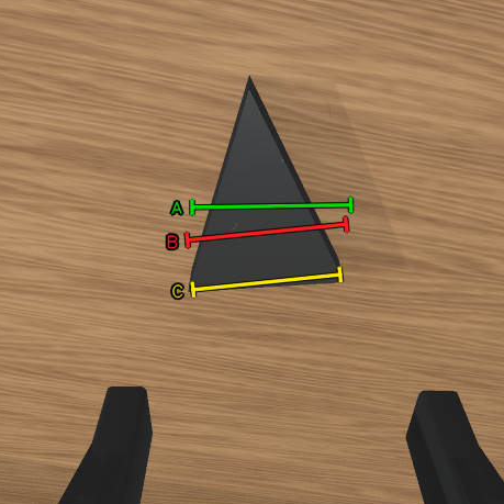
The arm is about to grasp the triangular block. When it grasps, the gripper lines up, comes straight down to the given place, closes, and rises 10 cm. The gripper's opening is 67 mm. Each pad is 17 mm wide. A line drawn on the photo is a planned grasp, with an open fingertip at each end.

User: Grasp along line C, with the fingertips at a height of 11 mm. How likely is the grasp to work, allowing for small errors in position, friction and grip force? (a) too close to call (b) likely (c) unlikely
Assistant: c
